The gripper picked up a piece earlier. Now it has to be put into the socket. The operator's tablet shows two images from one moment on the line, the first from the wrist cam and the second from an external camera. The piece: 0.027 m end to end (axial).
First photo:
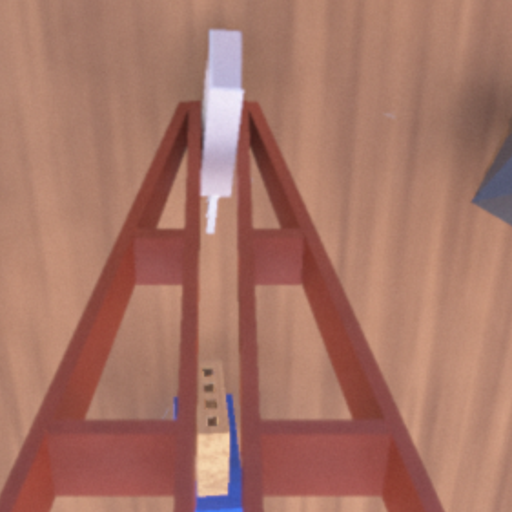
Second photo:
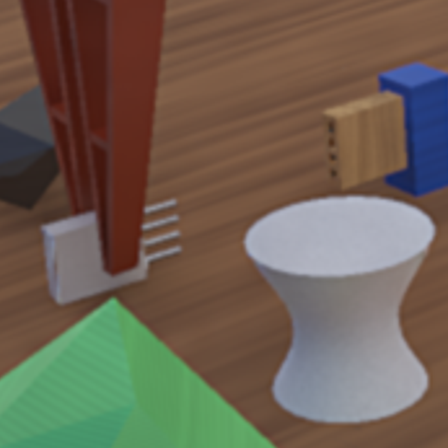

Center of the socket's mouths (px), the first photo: [210, 395]
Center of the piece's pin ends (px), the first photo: [210, 207]
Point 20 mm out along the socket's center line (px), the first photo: [211, 313]
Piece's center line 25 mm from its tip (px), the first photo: [224, 73]
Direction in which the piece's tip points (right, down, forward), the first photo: [-0.08, 0.80, 0.60]
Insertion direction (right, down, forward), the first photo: [-0.02, 0.80, 0.60]
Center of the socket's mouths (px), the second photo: [332, 151]
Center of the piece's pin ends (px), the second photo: [178, 227]
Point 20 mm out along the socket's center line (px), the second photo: [251, 178]
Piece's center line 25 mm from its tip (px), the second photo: [62, 262]
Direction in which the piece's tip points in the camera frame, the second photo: [0.86, -0.28, 0.43]
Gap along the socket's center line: 38 mm
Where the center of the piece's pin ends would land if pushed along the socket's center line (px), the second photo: [333, 174]
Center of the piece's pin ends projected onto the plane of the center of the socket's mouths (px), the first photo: [207, 371]

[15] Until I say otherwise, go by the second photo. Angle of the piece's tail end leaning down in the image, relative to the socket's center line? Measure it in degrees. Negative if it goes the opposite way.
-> -1.8

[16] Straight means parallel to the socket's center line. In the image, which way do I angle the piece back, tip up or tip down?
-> Tip up

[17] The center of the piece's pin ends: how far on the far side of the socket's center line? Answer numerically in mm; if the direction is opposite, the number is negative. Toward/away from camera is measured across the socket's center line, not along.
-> +2

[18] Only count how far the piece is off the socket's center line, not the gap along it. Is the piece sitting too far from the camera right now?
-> Yes

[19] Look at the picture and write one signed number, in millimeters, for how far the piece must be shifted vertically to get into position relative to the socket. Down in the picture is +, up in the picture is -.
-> -5 mm

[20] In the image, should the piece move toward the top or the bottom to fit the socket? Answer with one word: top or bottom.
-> top

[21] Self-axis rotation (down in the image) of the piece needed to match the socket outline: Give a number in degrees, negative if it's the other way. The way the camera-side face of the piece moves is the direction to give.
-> -5.0

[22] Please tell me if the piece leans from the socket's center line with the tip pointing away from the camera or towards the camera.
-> Towards

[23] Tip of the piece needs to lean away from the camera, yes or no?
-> Yes

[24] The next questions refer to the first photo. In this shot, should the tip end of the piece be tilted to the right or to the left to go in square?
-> It should be tilted to the right.

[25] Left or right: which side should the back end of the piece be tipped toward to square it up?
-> Left
